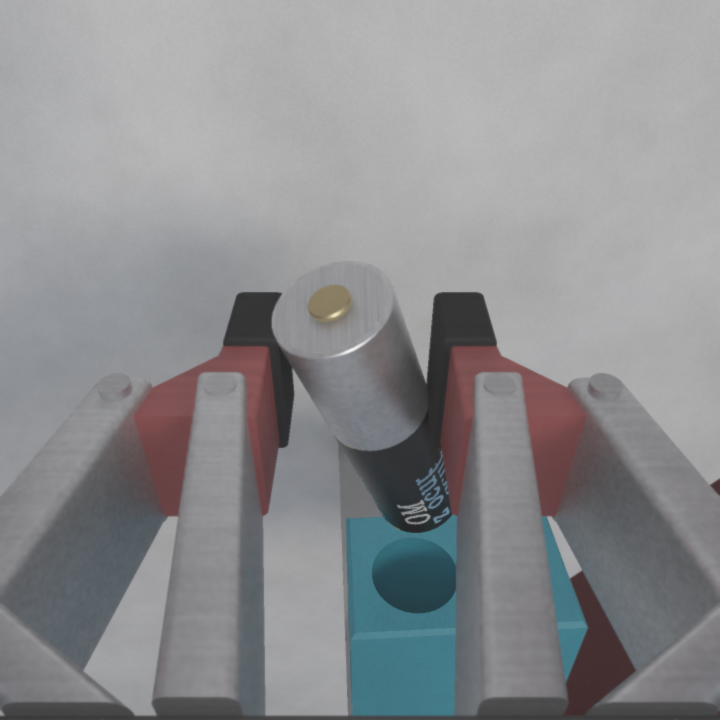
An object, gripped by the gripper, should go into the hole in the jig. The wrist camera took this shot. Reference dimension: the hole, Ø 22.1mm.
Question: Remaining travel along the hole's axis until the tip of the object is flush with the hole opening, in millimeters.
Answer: 21.6 mm
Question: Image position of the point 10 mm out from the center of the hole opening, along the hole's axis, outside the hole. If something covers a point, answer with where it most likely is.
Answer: (416, 549)
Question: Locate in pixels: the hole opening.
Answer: (414, 573)
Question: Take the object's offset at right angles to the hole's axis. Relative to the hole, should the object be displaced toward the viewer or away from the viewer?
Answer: Toward the viewer
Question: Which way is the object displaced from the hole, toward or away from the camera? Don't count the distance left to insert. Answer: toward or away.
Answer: away
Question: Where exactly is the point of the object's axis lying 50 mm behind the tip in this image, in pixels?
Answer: (364, 376)
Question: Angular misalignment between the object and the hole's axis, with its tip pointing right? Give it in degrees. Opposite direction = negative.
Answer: 14
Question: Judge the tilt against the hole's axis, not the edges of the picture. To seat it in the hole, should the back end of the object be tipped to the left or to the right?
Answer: right
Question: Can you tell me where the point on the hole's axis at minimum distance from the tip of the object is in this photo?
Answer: (419, 519)
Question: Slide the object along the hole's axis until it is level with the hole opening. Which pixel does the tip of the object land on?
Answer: (414, 546)
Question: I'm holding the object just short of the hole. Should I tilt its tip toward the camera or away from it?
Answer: Toward the camera.
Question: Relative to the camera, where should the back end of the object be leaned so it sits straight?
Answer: Away from the camera
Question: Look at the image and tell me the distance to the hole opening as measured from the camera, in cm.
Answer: 17.0 cm
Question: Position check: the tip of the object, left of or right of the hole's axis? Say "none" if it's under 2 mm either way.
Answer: none
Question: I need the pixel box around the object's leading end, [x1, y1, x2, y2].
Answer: [377, 454, 460, 533]
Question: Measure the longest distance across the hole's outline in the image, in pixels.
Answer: 87 px
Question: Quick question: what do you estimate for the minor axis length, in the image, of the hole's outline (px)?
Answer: 75 px
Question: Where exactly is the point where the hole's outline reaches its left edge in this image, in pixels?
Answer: (372, 568)
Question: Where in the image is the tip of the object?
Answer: (418, 492)
